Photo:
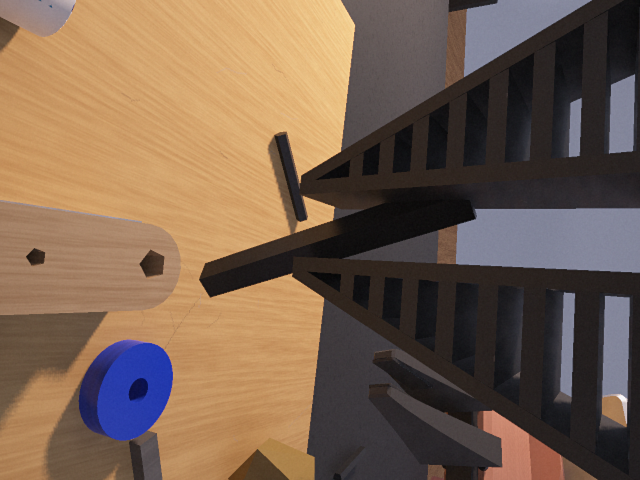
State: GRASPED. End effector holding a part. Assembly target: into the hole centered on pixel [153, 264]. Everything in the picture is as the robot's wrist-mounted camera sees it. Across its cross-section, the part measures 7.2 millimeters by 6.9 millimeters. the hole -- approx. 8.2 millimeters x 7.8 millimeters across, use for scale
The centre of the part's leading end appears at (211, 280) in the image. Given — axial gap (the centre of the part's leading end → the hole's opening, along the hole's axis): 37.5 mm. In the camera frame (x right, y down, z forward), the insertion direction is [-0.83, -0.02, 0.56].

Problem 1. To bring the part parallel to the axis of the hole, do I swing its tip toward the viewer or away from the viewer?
away
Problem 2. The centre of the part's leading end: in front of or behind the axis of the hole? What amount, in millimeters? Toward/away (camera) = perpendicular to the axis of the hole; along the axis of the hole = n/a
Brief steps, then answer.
Tip at (211, 280), hole at (153, 264)
Gap along the axis ≈ 37.5 mm
Pushed straight in, it lands at (107, 270)
Its miss has a component of 44.6 px toward the viewer
Scale that way ≈ 3.42 px/mm
Offset = 44.6 / 3.42 = 13.0 mm
Final answer: 13.0 mm in front
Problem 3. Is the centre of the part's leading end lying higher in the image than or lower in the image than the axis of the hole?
lower
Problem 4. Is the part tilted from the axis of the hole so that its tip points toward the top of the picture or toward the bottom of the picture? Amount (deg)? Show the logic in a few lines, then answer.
Tip at (211, 280)
50 mm back along its center line: (454, 204)
If it were straight, that would be at (455, 305)
The difference has a component of 104.9 px toward the top of the picture
At about 6.56 px/mm, that's 104.9 / 6.56 = 16.0 mm
Its back end leans asin(16.0 / 50) = 19° that way, so its tip points toward the bottom of the picture
Final answer: 19° down
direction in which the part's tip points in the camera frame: [-0.88, 0.28, 0.39]
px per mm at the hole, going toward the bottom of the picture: 3.7
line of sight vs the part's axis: 53°
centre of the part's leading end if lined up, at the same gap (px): (255, 273)
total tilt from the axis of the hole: 20°
